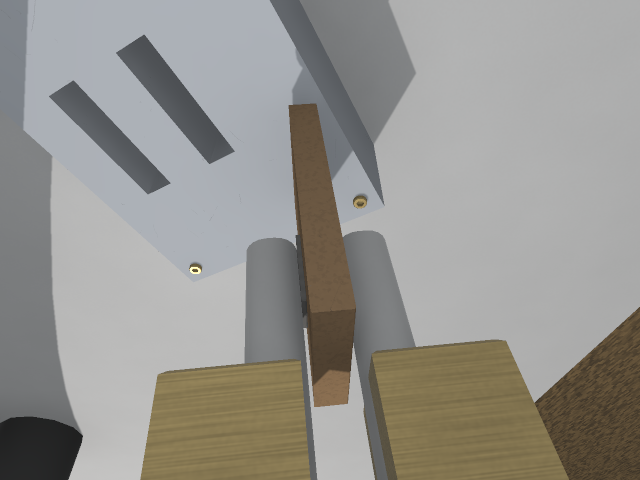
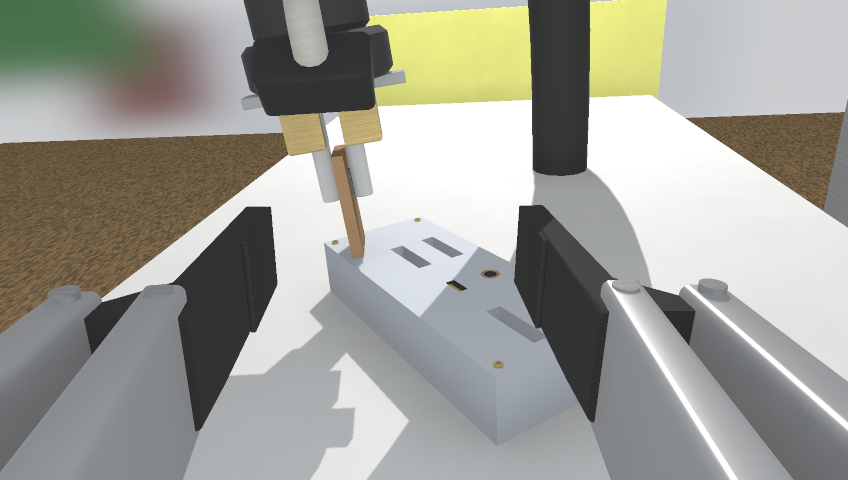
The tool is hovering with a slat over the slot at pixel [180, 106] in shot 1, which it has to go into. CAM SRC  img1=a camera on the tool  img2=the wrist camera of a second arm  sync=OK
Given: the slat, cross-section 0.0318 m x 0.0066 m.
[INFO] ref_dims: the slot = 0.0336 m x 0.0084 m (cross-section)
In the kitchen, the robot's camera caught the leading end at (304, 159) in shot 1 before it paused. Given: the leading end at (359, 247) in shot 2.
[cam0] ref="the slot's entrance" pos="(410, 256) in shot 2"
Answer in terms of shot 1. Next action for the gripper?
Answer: Tilt the slat's rear end 5.7 degrees to the left, pivoting on its leading end. Roll it 27.4 degrees anticlockwise, as seen from its rear end. Shift the slat 32.8 mm to the left and 4.6 mm nearer to the camera. Then guide it straight in.
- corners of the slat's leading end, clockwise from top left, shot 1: (288, 104), (316, 102), (317, 204), (294, 206)
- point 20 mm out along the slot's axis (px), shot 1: (159, 151)
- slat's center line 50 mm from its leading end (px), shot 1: (325, 317)
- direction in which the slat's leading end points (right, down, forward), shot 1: [-0.10, -0.71, 0.70]
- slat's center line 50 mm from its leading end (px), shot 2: (341, 167)
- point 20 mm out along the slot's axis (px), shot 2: (407, 224)
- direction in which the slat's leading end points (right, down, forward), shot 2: [0.16, 0.92, 0.36]
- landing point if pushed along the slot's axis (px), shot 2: (359, 250)
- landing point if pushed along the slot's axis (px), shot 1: (304, 155)

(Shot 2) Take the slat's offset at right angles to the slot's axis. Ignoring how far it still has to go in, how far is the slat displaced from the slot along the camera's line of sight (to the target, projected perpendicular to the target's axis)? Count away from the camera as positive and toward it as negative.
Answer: +15.2 mm

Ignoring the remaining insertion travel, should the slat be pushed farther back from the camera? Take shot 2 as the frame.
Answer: No.
